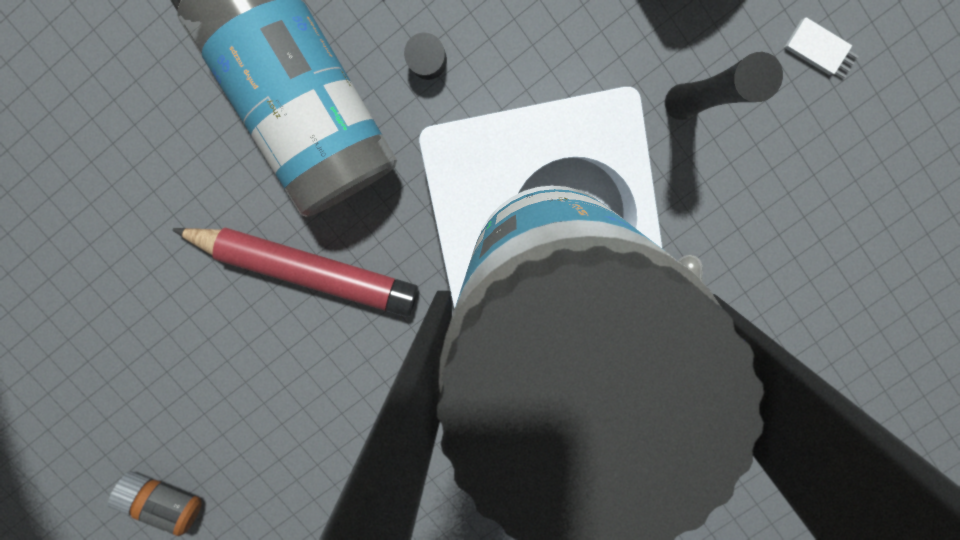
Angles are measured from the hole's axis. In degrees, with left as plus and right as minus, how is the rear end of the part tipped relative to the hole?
+2°

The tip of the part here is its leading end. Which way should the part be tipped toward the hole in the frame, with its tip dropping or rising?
dropping

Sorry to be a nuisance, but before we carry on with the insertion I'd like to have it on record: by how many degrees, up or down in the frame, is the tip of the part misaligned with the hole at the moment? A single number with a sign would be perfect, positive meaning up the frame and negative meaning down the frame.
+3°

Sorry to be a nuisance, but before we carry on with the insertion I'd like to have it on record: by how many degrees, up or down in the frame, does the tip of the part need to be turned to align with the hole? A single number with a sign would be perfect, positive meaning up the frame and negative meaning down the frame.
-3°

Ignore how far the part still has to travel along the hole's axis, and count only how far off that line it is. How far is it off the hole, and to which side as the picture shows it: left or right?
19.1 mm to the left

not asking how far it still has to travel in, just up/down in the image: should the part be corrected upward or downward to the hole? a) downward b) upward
b
